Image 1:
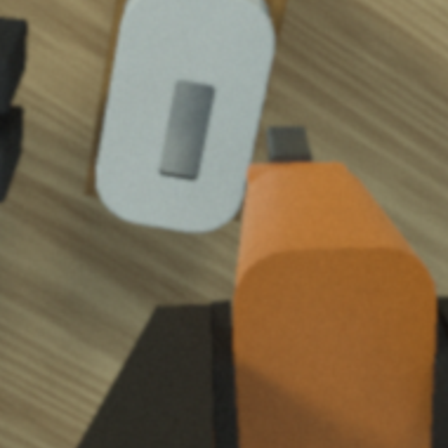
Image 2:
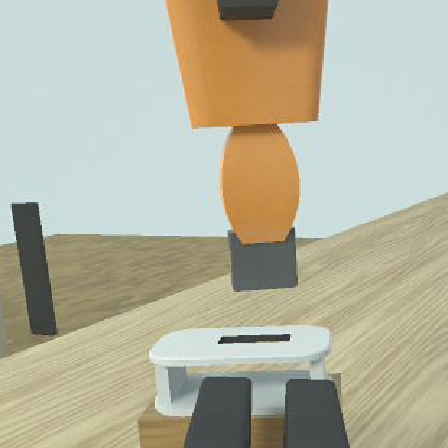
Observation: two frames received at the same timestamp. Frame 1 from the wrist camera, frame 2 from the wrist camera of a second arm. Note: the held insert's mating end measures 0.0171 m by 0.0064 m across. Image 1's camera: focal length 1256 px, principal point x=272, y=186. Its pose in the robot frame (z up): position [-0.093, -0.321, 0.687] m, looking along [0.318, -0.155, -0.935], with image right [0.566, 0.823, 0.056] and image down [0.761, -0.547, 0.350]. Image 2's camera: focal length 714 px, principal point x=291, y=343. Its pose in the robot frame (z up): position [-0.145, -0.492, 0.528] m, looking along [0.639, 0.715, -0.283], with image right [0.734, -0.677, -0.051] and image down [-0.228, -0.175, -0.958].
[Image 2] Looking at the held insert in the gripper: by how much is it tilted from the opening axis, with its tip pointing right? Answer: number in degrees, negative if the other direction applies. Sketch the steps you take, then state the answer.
Tip at x=264, y=287
50 mm back along its center line: x=251, y=86
If it were straight, that would be at x=251, y=86
The difference has a component of 0.0 px right
At about 4.1 px/mm, that's 0.0 / 4.1 = 0.0 mm
Its tail end leans asin(0.0 / 50) = 0° that way
=> 0
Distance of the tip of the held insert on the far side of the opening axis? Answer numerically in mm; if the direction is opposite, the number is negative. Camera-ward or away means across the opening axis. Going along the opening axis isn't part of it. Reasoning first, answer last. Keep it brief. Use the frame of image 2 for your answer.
Image 2: tip at x=264, y=287, opening at x=254, y=338
Image 1: tip at x=286, y=172, opening at x=186, y=130
Let g be the gap along the axis, d the offset away from image 2's camera, and s the offset to the right in image 2
s ≈ 3.3 mm
In image 2 it looks 13.4 mm out along the axis: 0.96 g + 0.27 d = 13.4
In image 1 it looks 16.8 mm across the axis (right is positive): 1.0 d - 0.04 s = 16.8
Solving: g = 9.2 mm, d = 16.9 mm
=> 16.9
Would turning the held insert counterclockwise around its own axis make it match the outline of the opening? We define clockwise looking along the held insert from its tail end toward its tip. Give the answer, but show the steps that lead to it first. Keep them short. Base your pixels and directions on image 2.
Across its tip, its midline runs from x=233, y=289 to x=294, y=284
Matched to the opening, that would run from x=234, y=288 to x=295, y=286
So it's rolled about 12° counterclockwise
=> no
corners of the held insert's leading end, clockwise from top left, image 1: x=267, y=127, x=303, y=126, x=304, y=217, x=268, y=218
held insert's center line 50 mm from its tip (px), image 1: x=311, y=302
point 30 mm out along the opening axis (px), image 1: x=185, y=192
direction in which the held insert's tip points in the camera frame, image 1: [-0.06, -0.35, 0.94]
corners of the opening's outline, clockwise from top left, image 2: x=221, y=336, x=291, y=333, x=289, y=341, x=216, y=344
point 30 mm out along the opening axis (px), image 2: x=246, y=215
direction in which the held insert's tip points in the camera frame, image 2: [0.05, 0.96, 0.28]
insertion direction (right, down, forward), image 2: [0.05, 0.96, 0.28]
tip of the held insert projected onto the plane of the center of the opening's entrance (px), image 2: x=266, y=320
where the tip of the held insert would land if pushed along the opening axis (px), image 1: x=282, y=155
